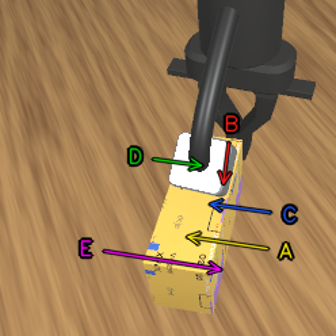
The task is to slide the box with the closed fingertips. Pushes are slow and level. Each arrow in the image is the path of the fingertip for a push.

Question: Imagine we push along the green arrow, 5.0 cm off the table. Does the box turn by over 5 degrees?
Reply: Yes
